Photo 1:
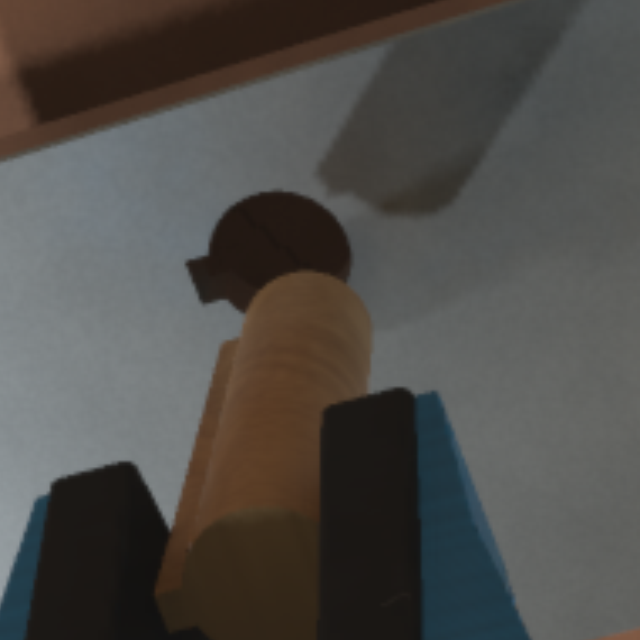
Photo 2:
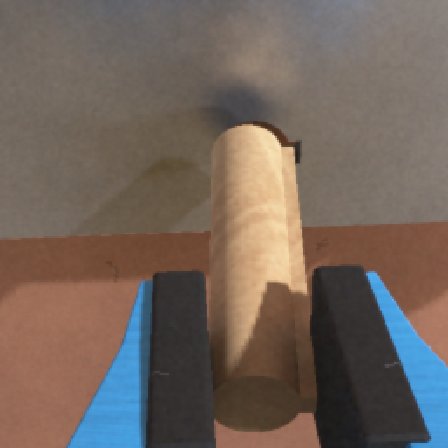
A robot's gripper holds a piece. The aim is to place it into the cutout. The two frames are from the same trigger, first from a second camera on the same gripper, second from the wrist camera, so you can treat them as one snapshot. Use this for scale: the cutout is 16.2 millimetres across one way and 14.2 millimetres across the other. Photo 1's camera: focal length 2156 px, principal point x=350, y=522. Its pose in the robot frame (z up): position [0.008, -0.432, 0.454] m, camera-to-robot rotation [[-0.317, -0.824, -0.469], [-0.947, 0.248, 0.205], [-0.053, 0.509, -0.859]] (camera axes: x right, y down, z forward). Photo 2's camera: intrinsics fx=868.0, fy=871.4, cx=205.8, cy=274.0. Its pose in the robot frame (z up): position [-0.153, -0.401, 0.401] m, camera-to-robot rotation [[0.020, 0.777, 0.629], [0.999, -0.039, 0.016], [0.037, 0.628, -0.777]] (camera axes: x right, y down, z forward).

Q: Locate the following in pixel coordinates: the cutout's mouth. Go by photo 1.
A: x=279, y=258

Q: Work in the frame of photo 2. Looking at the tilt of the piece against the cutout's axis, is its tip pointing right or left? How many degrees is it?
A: Right, 3.7°

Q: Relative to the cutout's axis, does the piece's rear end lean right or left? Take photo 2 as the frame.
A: Left

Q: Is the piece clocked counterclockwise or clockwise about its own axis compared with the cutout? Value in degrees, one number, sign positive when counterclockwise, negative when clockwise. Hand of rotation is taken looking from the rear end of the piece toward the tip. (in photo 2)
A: -0.3

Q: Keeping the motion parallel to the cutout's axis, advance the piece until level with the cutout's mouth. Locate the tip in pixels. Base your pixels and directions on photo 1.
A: x=313, y=298

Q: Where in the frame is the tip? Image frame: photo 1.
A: x=307, y=333

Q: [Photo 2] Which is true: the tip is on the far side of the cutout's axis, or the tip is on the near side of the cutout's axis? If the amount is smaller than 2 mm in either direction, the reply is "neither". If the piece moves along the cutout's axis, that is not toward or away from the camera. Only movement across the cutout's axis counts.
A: Near side

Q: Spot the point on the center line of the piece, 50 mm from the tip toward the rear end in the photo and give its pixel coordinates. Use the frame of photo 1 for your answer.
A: x=272, y=555

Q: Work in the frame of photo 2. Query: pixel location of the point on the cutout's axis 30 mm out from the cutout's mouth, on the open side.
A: x=267, y=251

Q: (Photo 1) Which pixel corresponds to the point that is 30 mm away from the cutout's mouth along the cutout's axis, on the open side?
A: x=251, y=399

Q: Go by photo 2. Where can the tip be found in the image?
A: x=246, y=154

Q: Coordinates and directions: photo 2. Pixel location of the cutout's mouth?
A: x=252, y=154

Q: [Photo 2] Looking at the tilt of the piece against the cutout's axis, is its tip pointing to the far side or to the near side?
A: Near side

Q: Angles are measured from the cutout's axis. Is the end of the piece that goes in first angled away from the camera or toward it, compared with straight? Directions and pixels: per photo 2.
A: toward

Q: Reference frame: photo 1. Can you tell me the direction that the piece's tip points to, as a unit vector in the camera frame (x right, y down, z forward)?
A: [0.04, -0.41, 0.91]

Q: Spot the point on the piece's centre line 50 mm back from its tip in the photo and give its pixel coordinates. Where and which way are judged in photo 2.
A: x=253, y=375

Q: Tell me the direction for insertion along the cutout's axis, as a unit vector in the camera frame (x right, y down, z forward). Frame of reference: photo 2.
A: [-0.04, -0.63, 0.78]

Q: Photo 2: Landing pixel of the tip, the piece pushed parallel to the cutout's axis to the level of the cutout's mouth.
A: x=243, y=131

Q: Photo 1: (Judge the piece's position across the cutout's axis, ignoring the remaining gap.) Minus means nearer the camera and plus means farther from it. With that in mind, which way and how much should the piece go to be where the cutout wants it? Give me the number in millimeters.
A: -3.5 mm

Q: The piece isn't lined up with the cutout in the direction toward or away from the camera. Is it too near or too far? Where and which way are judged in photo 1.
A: Too far

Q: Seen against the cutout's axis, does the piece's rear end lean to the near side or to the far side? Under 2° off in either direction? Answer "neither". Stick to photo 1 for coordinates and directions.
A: Near side
